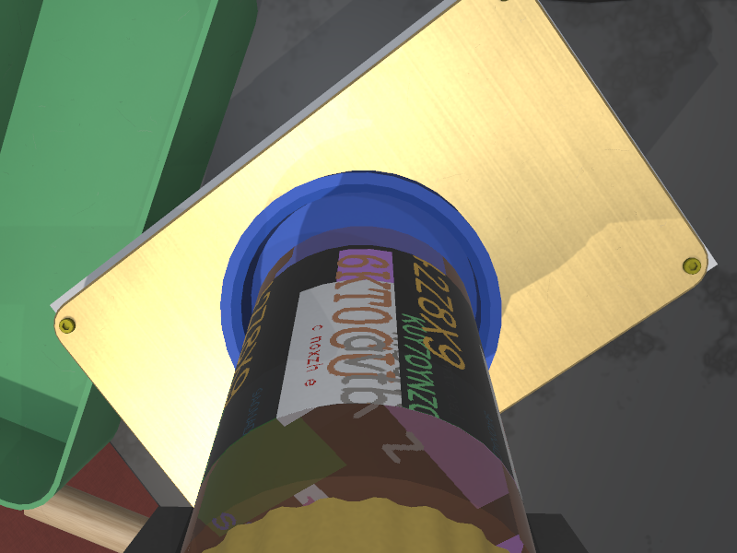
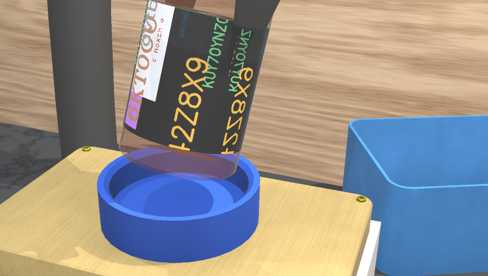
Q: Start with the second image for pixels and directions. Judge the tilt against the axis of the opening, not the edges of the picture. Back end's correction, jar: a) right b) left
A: b

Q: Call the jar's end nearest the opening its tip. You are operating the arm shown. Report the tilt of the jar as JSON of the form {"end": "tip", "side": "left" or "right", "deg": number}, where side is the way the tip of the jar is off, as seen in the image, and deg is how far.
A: {"end": "tip", "side": "left", "deg": 13}

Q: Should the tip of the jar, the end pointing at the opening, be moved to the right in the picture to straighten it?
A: Yes

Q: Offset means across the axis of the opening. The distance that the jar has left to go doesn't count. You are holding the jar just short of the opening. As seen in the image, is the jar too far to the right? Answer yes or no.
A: No

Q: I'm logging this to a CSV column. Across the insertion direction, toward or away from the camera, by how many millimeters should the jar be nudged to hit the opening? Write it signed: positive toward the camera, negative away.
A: 1.2

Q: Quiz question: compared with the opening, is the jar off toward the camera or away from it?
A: Away from it

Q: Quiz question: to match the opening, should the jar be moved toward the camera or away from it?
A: Toward it

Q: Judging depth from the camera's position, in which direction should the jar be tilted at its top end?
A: Toward the camera's position

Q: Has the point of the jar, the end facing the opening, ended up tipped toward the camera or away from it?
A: Toward the camera
